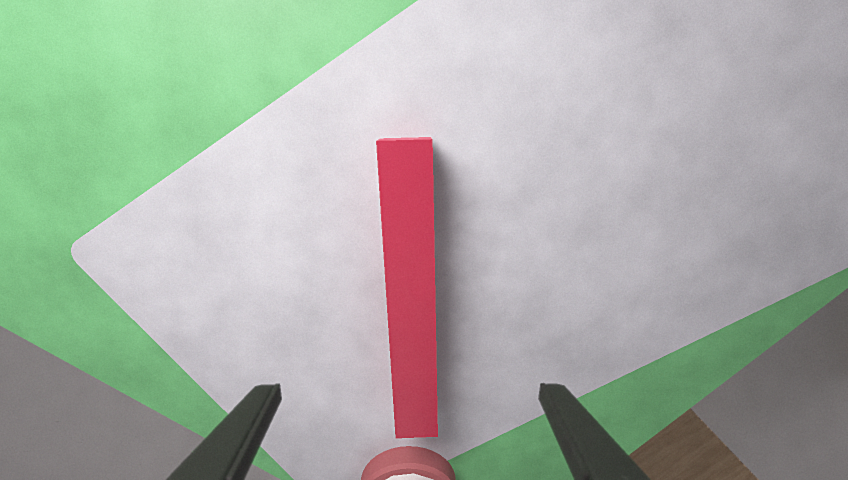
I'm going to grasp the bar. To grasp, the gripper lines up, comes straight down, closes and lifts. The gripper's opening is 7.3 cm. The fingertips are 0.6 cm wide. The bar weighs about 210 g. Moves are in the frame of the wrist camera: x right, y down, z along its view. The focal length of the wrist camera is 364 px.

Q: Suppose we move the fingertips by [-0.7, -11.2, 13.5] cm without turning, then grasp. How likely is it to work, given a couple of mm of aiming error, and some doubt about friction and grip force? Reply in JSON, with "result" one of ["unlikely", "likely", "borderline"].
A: {"result": "unlikely"}

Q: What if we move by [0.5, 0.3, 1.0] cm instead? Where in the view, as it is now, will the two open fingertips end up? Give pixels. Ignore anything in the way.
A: [310, 387] and [544, 386]

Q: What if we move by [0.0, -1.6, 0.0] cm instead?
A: [281, 334] and [538, 334]

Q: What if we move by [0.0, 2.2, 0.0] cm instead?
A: [281, 467] and [538, 465]

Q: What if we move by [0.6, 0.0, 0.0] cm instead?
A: [301, 390] and [558, 390]

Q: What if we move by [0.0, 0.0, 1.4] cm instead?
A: [298, 372] and [525, 372]

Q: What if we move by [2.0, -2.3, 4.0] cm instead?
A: [372, 290] and [557, 291]

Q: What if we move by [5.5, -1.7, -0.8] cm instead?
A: [484, 339] and [759, 339]
